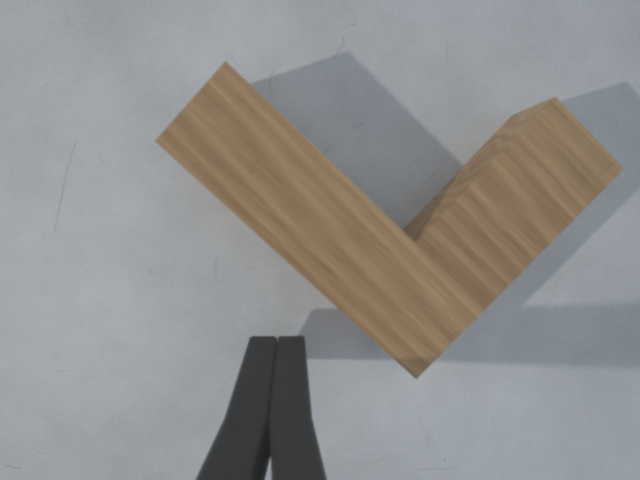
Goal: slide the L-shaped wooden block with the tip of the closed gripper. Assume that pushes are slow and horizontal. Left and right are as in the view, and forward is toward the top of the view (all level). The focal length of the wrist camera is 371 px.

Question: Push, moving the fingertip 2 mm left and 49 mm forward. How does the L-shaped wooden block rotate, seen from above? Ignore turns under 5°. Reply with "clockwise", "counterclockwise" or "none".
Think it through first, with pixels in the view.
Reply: The push goes from (278, 355) to (270, 190).
In the view, it goes mostly up.
The center of mass is at (386, 218).
The push's line passes left of the center of mass.
Pushing up, left of the center of mass, turns it clockwise.
Answer: clockwise
